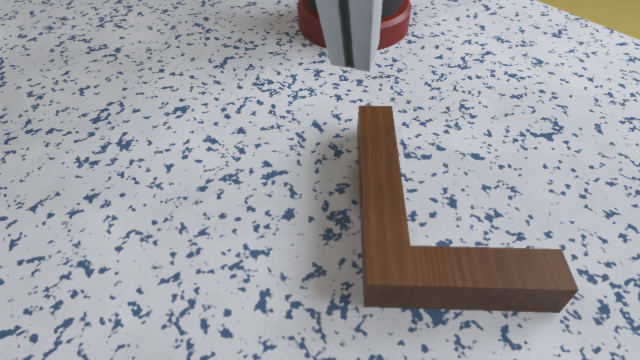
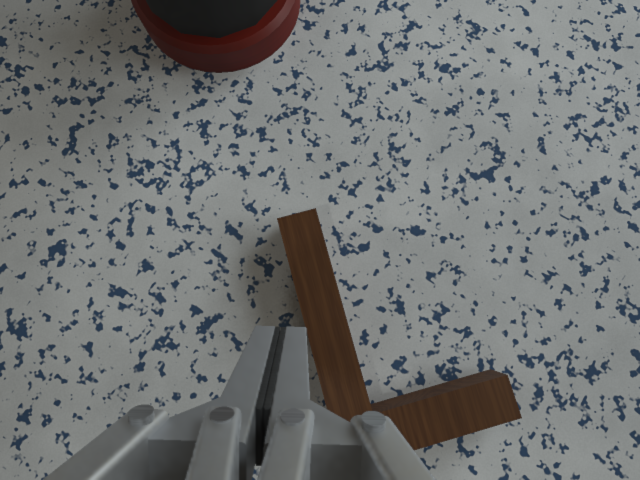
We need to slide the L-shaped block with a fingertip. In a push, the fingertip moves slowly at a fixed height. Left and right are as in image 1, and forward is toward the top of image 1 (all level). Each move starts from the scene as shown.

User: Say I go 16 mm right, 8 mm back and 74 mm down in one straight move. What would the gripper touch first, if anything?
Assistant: The L-shaped block

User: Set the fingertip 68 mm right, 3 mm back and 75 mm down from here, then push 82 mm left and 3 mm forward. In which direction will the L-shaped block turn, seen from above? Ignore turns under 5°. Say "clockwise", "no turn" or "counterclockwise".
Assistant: counterclockwise

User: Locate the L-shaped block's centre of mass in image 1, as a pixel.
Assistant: (412, 219)

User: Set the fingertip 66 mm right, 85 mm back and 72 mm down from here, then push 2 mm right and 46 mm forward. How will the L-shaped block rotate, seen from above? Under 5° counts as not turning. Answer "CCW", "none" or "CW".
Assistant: CCW

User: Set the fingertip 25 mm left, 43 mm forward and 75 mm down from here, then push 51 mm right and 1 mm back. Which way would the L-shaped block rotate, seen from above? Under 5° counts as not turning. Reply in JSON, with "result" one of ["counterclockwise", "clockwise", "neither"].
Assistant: {"result": "clockwise"}

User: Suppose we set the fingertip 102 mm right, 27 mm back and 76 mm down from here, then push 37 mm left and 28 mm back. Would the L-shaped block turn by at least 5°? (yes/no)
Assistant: yes

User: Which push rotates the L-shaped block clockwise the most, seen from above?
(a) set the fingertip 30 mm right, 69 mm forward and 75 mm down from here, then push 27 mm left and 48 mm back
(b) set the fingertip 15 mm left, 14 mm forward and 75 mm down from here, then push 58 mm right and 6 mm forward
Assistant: (b)

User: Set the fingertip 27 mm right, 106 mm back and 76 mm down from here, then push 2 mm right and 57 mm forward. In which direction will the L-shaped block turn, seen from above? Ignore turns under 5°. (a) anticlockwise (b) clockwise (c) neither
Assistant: c

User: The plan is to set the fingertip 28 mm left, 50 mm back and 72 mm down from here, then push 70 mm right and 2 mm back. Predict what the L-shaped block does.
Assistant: It slides, and turns counterclockwise by about 30° (seen from above).

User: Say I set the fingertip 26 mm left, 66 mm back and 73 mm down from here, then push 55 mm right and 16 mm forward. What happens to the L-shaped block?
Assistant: It slides, and turns counterclockwise by about 20° (seen from above).

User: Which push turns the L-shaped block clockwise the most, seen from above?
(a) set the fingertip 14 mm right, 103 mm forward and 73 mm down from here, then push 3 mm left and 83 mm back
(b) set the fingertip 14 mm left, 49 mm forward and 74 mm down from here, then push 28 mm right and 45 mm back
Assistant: (b)

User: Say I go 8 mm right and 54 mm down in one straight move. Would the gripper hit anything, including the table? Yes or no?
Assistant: No

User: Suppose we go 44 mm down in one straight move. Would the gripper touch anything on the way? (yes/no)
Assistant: no
